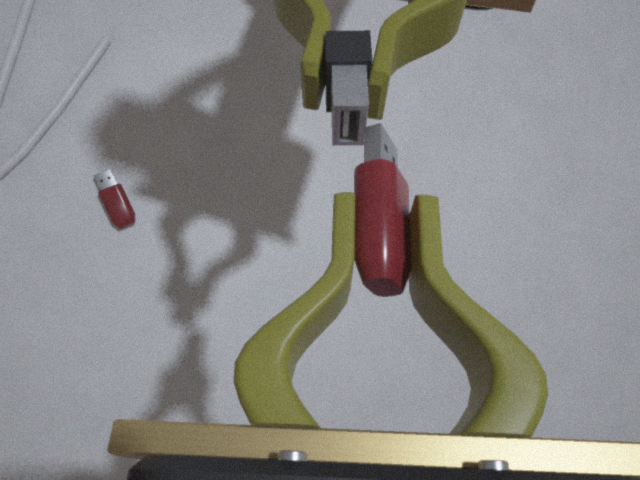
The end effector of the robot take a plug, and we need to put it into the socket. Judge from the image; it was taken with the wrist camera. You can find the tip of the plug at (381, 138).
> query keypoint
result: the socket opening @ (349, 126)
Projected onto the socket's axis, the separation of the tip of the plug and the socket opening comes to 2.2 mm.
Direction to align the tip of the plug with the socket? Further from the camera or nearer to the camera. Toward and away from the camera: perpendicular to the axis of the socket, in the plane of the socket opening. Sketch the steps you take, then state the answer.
Tip at (381, 138), socket at (349, 126)
Gap along the axis ≈ 2.2 mm
Pushed straight in, it lands at (380, 131)
Its miss has a component of 7.3 px further from the camera
Scale that way ≈ 2.52 px/mm
Offset = 7.3 / 2.52 = 2.9 mm
So: nearer
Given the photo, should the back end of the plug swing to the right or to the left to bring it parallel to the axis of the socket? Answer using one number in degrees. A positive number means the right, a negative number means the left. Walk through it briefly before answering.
Tip at (381, 138)
30 mm back along its center line: (382, 242)
If it were straight, that would be at (389, 242)
The difference has a component of 6.9 px to the left
At about 4.39 px/mm, that's 6.9 / 4.39 = 1.6 mm
Its back end leans asin(1.6 / 30) = 3° that way, so its tip points to the right
So: 3
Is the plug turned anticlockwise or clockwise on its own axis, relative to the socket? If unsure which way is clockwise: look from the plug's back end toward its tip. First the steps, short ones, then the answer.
Across its tip, its midline runs from (373, 140) to (389, 135)
Matched to the socket, that would run from (372, 137) to (390, 138)
So it's rolled about 27° anticlockwise
So: anticlockwise
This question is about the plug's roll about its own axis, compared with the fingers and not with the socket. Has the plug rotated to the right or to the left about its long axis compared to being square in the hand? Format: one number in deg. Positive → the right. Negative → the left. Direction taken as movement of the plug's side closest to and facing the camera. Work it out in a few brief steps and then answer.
Across its tip, its midline runs from (373, 140) to (389, 135)
Square in the fingers, that would run from (372, 137) to (390, 138)
So it's rolled about 27° to the left
So: -27
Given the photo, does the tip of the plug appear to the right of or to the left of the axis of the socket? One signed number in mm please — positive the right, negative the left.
7.8
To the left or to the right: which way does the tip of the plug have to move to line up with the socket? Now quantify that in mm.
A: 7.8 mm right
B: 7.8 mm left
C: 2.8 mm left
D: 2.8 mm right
B
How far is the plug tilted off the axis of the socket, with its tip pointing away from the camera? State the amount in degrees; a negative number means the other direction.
0
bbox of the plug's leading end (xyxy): [363, 121, 397, 153]
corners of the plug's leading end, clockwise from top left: (363, 126), (380, 121), (397, 149), (381, 153)
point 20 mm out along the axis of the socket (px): (352, 193)
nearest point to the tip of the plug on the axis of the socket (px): (349, 133)
